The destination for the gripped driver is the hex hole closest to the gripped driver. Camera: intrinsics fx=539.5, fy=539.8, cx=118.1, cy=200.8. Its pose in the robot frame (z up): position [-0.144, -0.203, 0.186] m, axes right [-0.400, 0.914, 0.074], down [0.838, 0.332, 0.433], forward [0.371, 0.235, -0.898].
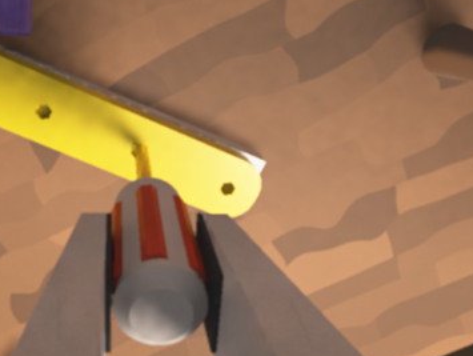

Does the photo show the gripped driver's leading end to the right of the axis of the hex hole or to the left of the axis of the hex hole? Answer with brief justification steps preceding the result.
Leading end at (141,149), hex hole at (138,151)
Gap along the axis ≈ 3.1 mm
Pushed straight in, it lands at (140,146)
Its miss has a component of 3.0 px to the right
Scale that way ≈ 2.99 px/mm
Offset = 3.0 / 2.99 = 1.0 mm
So: Right
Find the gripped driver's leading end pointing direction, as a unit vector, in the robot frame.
[0.00, 0.08, -1.00]
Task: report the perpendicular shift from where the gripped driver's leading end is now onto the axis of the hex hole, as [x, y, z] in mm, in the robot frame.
[2.0, 0.0, 0.0]
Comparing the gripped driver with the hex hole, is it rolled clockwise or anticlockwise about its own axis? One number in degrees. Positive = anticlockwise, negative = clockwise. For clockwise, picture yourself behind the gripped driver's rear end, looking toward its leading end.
+23
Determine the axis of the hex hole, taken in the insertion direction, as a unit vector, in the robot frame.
[0.00, 0.08, -1.00]
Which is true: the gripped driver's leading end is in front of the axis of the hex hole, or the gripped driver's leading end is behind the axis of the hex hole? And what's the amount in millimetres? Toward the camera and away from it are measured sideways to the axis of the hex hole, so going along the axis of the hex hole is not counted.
In front, 1.8 mm
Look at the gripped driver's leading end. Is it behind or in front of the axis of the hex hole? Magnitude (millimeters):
In front, 1.8 mm
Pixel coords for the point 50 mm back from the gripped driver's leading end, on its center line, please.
(149,214)
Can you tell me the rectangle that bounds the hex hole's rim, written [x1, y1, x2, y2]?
[130, 144, 146, 158]
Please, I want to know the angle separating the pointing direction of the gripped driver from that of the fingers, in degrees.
1°
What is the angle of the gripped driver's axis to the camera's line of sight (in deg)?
19°
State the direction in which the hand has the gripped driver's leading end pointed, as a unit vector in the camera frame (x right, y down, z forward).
[0.00, -0.41, 0.91]
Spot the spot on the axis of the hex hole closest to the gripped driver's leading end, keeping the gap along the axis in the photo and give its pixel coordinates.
(138,154)
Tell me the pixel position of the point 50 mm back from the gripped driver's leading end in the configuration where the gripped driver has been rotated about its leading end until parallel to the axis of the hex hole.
(149,214)
